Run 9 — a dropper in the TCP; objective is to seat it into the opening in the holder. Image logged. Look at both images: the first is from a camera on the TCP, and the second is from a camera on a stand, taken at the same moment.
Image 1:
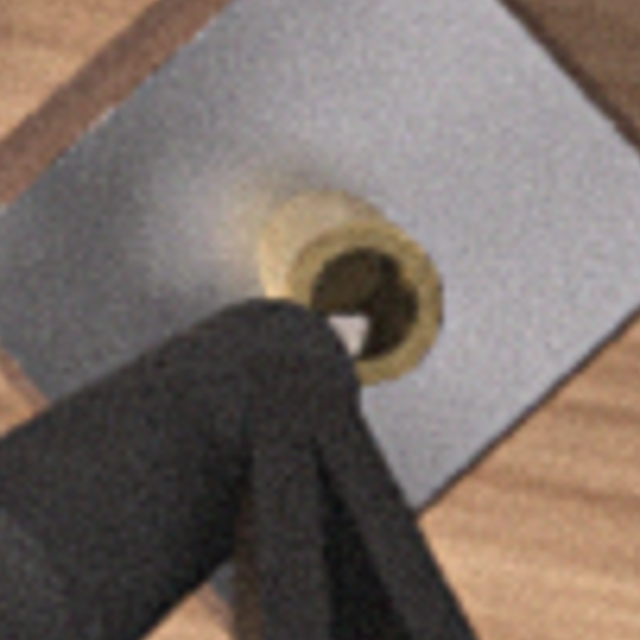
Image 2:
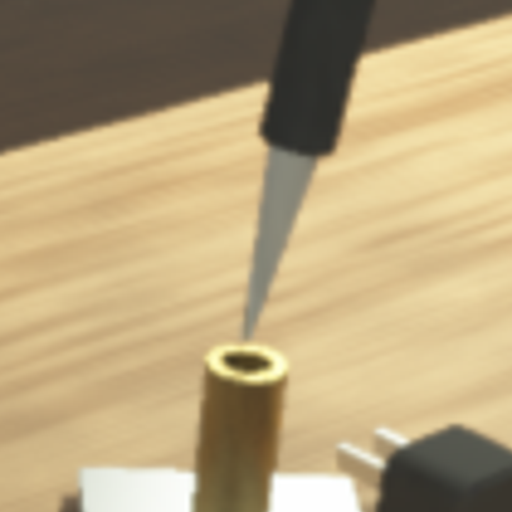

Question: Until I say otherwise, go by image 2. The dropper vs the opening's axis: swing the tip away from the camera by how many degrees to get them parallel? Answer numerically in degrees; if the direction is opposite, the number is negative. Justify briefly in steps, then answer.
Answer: If it were straight, the dropper would be seen about 65° from end-on
It's seen about 78° from end-on
Its back end leans 78 - 65 = 13° away from the camera, so its tip points towards the camera
So: 13
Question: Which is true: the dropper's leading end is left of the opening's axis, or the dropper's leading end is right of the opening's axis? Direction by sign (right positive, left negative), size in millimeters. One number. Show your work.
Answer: Tip at (245, 339), opening at (247, 362)
Gap along the axis ≈ 2.8 mm
Pushed straight in, it lands at (243, 357)
Its miss has a component of 4.0 px left
Scale that way ≈ 7.07 px/mm
Offset = 4.0 / 7.07 = 0.6 mm
So: -0.6
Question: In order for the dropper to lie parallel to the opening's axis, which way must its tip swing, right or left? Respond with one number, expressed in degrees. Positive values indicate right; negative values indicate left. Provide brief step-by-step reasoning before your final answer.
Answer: Tip at (245, 339)
30 mm back along its center line: (297, 137)
If it were straight, that would be at (266, 145)
The difference has a component of 30.0 px right
At about 7.23 px/mm, that's 30.0 / 7.23 = 4.1 mm
Its back end leans asin(4.1 / 30) = 8° that way, so its tip points left
So: 8
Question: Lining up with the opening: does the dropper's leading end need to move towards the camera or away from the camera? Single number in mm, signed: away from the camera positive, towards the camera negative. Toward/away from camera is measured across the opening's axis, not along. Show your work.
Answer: Tip at (245, 339), opening at (247, 362)
Gap along the axis ≈ 2.8 mm
Pushed straight in, it lands at (243, 357)
Its miss has a component of 4.2 px away from the camera
Scale that way ≈ 3.02 px/mm
Offset = 4.2 / 3.02 = 1.4 mm
So: -1.4
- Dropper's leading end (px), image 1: (356, 326)
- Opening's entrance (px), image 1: (364, 304)
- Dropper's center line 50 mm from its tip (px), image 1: (189, 449)
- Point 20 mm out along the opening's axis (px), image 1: (393, 340)
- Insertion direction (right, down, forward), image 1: [0.02, 0.08, 1.00]
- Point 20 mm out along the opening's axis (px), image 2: (261, 234)
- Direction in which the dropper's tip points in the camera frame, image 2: [-0.21, 0.95, 0.22]
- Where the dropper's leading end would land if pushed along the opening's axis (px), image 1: (352, 321)
